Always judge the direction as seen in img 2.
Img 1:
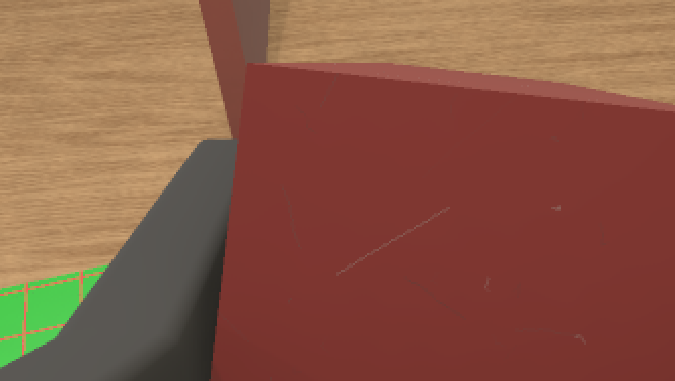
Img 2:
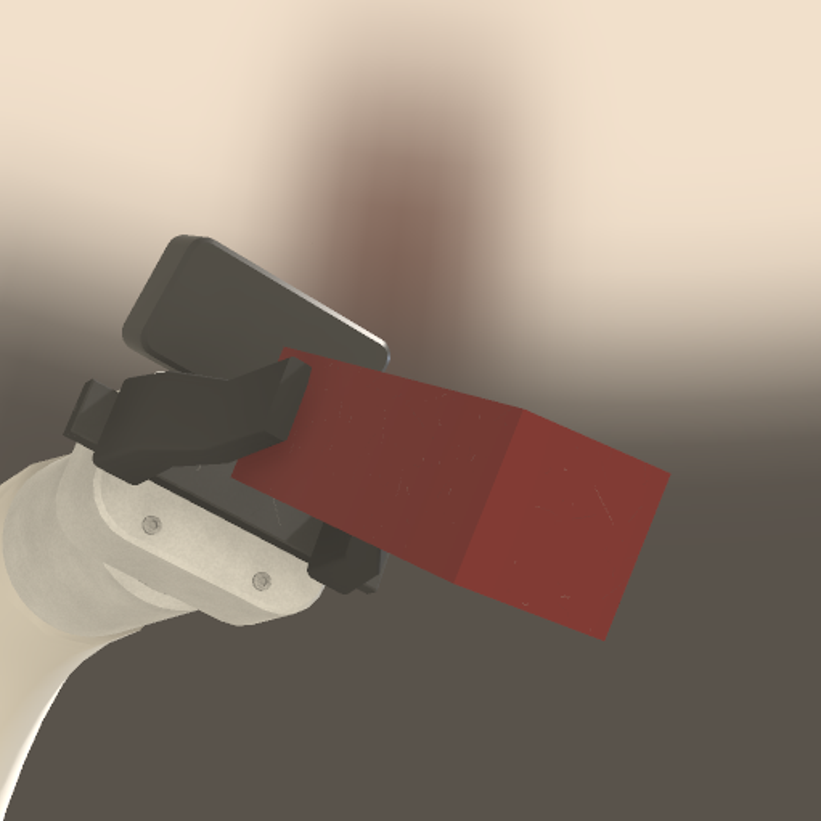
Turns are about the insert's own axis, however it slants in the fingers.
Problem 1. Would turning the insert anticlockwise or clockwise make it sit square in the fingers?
Clockwise

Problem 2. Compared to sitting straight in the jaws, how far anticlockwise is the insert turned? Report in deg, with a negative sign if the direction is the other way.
7
